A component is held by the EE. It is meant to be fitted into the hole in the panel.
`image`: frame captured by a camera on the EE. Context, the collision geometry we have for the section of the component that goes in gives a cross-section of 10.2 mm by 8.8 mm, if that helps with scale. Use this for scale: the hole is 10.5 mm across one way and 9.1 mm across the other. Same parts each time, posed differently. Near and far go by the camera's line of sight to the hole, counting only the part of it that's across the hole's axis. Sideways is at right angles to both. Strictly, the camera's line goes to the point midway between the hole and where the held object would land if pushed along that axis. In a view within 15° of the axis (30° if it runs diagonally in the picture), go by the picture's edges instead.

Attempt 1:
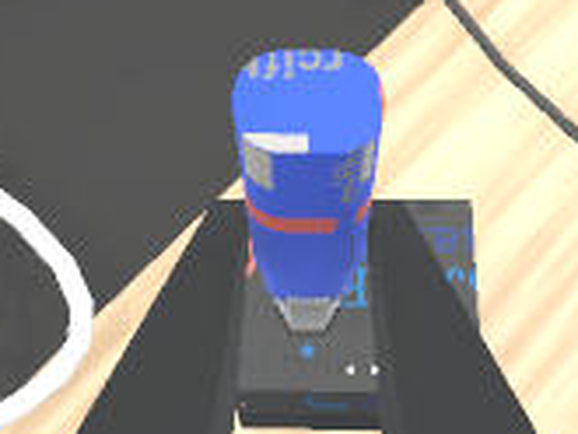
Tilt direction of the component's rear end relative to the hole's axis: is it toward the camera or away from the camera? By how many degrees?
0°

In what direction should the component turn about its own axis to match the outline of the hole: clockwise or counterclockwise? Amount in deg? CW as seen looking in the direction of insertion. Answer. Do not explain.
0°

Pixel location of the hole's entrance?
[307, 305]

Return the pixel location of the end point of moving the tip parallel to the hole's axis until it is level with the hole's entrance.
[307, 305]

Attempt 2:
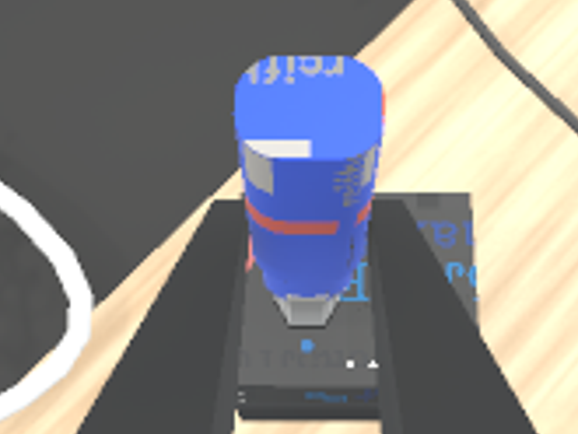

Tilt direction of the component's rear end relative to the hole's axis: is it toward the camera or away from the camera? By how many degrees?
0°

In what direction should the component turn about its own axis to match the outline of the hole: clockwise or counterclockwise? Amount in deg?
0°

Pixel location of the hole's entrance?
[307, 300]

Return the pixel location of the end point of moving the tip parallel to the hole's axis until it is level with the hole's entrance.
[307, 300]

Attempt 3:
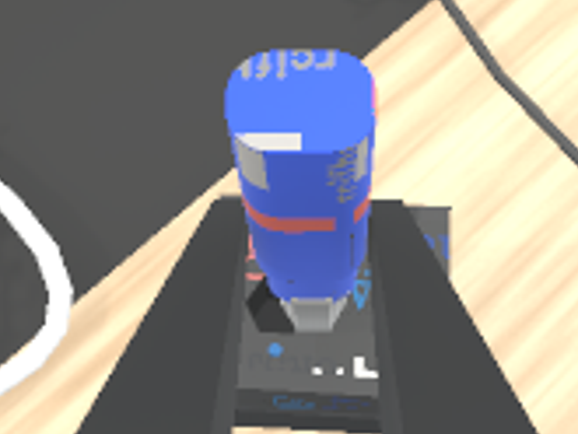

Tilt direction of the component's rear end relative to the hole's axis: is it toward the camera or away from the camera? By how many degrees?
0°

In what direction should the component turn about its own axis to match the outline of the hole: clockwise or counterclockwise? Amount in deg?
clockwise, 3°

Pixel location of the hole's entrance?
[278, 304]

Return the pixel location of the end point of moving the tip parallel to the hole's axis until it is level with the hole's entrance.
[313, 305]

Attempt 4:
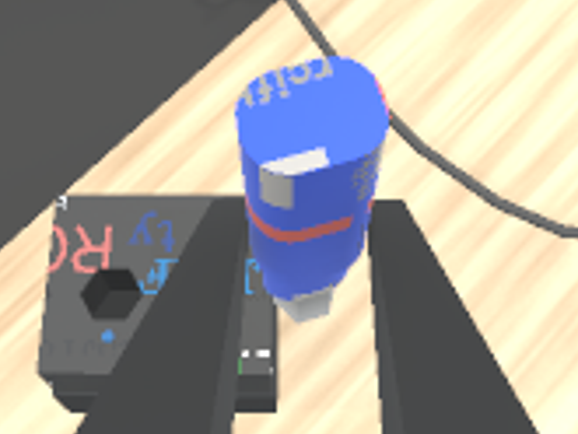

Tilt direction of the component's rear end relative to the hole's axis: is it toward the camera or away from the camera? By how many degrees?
toward, 3°

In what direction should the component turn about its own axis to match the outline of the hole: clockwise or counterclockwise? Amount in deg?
clockwise, 17°

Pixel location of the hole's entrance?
[111, 293]

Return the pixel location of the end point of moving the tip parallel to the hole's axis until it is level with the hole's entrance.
[305, 313]

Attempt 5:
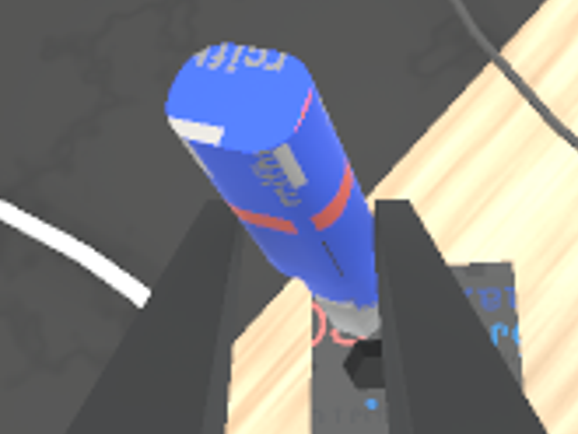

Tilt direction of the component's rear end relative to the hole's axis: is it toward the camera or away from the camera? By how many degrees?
away, 2°

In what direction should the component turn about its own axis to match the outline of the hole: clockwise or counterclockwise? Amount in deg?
counterclockwise, 19°

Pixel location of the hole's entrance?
[371, 363]

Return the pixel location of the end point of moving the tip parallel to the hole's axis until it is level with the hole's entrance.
[381, 360]

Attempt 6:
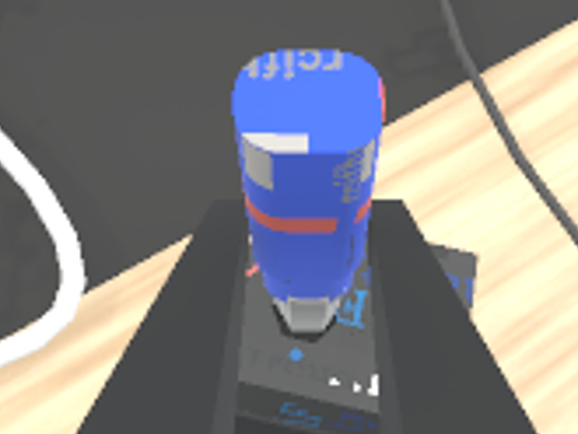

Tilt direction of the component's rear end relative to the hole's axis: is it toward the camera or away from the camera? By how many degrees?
toward, 9°

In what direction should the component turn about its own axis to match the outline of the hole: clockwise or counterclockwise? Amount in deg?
clockwise, 11°

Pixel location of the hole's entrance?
[304, 313]

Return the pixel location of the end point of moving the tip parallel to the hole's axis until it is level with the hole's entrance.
[304, 313]

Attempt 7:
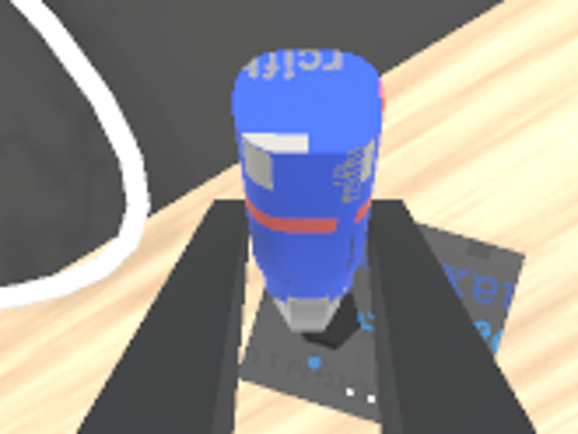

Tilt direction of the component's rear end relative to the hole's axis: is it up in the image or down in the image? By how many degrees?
up, 20°

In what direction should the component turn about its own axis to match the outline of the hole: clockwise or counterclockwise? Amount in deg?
clockwise, 18°

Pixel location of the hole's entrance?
[328, 317]

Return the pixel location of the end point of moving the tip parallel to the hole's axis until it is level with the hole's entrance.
[309, 303]

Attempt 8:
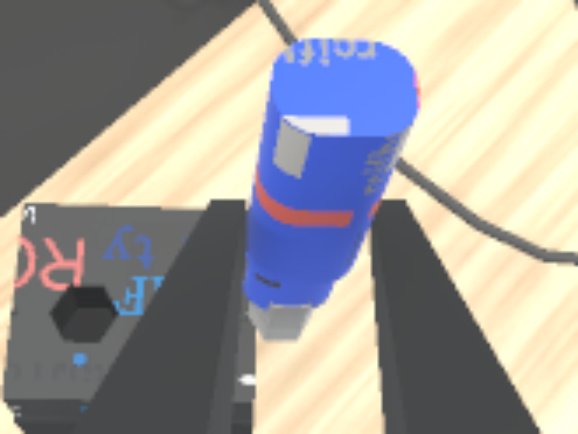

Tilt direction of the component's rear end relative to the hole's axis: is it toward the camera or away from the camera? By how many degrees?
away, 3°

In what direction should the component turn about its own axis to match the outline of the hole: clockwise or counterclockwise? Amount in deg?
clockwise, 2°

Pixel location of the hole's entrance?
[84, 313]

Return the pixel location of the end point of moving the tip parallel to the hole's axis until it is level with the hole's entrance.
[278, 321]
